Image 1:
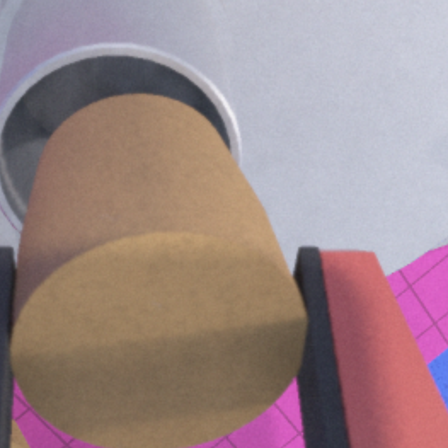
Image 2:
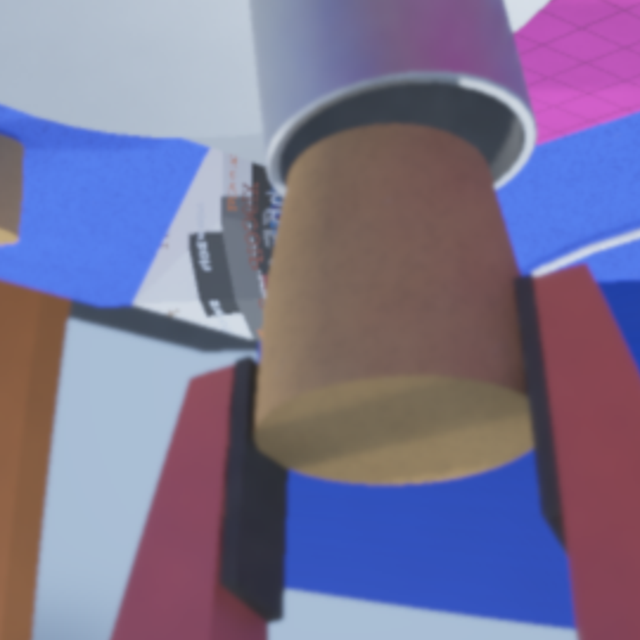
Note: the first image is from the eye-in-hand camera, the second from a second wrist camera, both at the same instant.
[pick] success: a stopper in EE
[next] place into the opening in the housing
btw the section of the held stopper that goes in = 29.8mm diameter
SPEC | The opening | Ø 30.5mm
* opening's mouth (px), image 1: [114, 165]
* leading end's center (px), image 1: [132, 178]
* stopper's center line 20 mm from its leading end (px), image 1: [148, 277]
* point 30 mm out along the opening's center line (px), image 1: [116, 297]
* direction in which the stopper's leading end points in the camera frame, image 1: [-0.07, -0.65, 0.76]
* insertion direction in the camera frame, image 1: [0.00, -0.58, 0.81]
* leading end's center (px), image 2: [389, 185]
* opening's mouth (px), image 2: [403, 157]
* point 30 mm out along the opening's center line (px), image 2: [442, 386]
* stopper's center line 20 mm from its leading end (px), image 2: [396, 333]
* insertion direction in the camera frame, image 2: [-0.12, -0.92, 0.36]
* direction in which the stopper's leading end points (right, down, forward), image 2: [-0.02, -0.91, 0.42]
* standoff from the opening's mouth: 3 mm
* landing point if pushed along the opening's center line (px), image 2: [385, 162]
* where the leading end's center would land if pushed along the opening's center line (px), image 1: [132, 166]
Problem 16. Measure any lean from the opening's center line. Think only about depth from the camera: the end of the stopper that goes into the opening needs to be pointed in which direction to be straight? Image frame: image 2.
Toward the camera
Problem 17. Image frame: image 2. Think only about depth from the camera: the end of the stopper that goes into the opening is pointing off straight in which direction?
Away from the camera
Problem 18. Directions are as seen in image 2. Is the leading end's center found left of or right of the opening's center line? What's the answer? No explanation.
left
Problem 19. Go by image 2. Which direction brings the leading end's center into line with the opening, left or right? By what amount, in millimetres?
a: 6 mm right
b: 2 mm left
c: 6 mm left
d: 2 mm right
d
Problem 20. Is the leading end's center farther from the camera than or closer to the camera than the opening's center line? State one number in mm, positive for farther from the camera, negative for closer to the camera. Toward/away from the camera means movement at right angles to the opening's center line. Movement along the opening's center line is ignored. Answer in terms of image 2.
+1
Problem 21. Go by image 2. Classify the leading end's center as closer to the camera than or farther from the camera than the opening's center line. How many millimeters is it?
1 mm farther
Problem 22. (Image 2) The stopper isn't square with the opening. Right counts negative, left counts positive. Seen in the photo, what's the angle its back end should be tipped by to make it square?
-5.3°
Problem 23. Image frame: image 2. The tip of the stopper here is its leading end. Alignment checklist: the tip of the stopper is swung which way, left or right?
right
